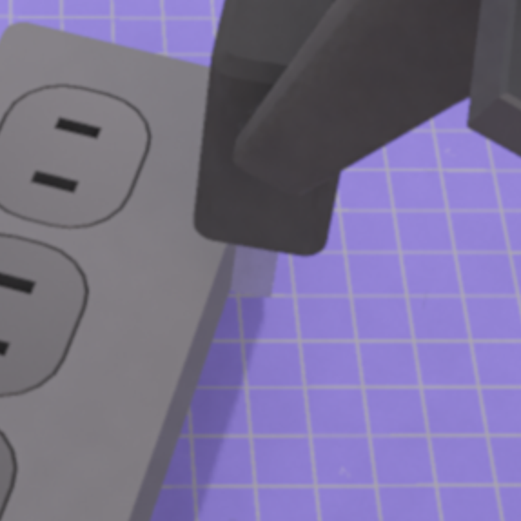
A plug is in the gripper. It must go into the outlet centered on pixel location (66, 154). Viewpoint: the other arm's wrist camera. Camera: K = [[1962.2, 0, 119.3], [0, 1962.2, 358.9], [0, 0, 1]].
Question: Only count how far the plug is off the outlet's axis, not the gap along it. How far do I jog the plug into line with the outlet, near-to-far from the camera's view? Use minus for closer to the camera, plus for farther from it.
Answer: +24.5 mm
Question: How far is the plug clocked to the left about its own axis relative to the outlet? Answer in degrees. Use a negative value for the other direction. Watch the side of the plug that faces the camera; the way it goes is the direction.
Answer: -6
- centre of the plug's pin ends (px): (257, 261)
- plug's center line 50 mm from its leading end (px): (294, 24)
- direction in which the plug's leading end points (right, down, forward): [-0.04, 0.60, 0.80]
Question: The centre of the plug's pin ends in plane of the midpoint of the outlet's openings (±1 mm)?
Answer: no
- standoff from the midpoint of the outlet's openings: 6.3 mm
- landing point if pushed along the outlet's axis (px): (253, 286)
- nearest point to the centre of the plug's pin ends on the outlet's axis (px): (67, 128)
